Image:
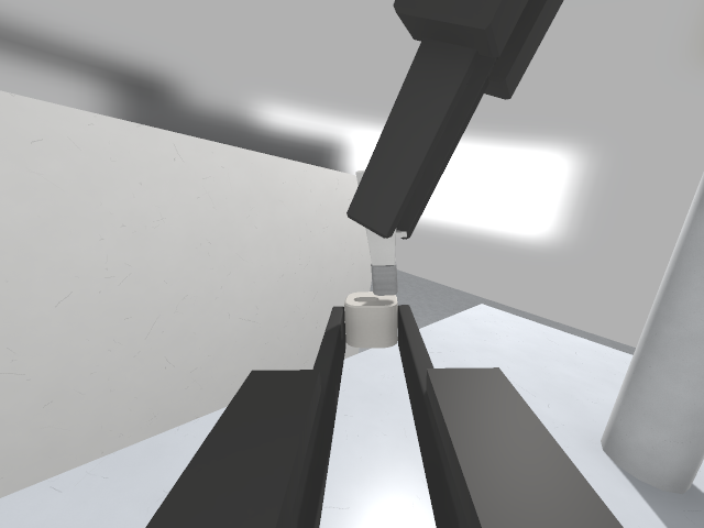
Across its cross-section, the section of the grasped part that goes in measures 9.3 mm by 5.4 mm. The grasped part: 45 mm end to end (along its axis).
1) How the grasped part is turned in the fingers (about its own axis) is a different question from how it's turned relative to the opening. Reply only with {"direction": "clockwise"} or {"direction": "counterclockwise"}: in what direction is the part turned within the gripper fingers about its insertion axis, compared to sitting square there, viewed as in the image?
{"direction": "counterclockwise"}
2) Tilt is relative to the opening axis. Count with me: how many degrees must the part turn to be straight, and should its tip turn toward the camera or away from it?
11 degrees, toward the camera.
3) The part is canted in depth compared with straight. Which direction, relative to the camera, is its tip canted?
Away from the camera
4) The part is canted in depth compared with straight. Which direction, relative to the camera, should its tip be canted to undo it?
Toward the camera
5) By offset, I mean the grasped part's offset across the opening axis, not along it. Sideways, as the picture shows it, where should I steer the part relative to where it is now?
Further left
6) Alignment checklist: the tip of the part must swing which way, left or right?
left
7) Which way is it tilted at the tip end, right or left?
right
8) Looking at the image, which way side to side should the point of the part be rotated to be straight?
Left
